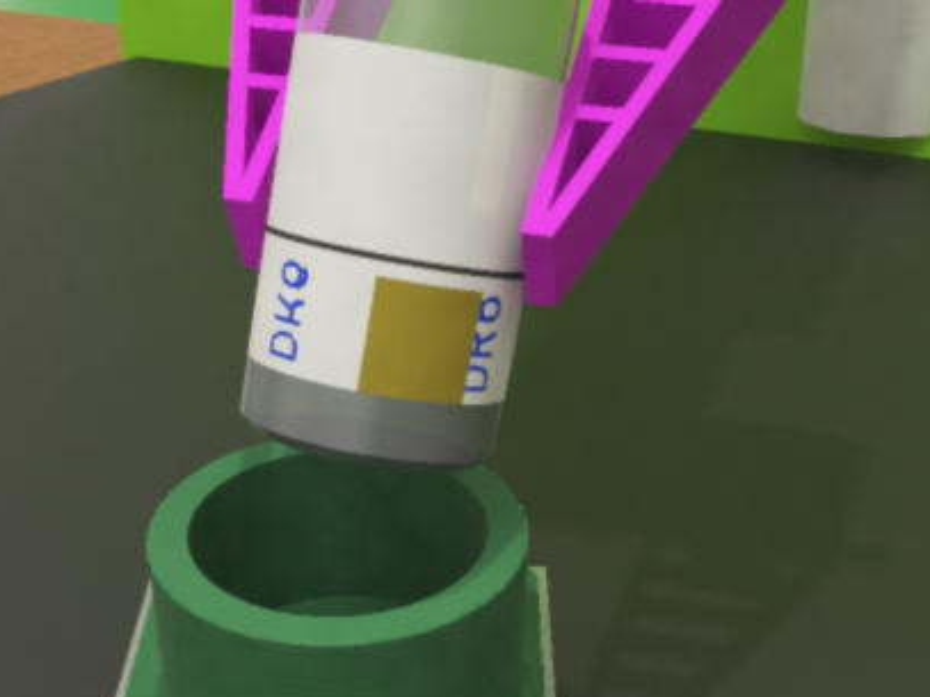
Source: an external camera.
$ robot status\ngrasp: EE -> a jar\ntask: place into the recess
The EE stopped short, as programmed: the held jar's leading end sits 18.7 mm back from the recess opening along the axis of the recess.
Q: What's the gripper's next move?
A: Tilt the jar's rear end 11 degrees left and 19 degrees towards the camera, pivoting on its leading end. Shift the jar 5 mm left and 4 mm away from the camera. Then slide it straight in.
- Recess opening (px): (338, 526)
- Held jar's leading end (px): (365, 441)
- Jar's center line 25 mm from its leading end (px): (392, 282)
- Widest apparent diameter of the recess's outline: 301 px
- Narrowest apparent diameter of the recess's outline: 166 px
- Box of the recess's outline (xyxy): [186, 450, 487, 616]
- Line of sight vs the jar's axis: 79 degrees
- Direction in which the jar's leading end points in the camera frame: [-0.18, 0.95, 0.25]
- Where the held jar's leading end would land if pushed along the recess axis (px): (368, 540)
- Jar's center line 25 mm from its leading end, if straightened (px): (361, 294)
